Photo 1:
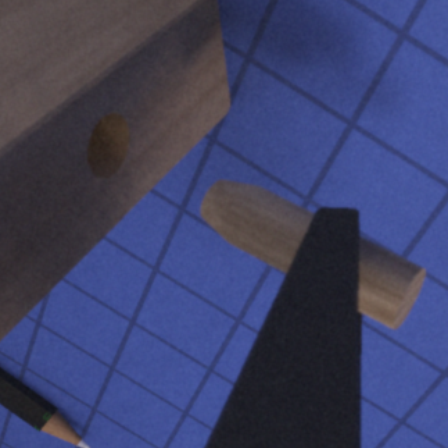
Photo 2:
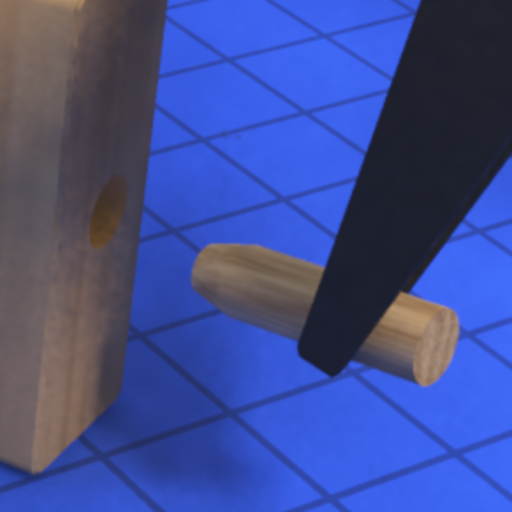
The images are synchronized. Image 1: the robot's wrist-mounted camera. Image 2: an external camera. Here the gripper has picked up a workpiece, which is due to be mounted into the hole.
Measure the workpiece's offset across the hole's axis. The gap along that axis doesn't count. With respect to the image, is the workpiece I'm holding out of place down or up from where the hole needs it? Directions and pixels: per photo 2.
down
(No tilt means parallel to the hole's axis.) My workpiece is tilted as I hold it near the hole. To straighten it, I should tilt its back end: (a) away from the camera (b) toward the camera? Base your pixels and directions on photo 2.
a
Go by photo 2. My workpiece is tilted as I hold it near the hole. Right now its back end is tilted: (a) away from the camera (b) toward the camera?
b
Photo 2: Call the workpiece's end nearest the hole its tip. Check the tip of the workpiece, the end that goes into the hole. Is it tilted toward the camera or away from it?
Away from it
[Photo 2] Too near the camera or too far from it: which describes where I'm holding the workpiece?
Too near the camera.
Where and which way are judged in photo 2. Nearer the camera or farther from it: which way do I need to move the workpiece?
Farther from it.
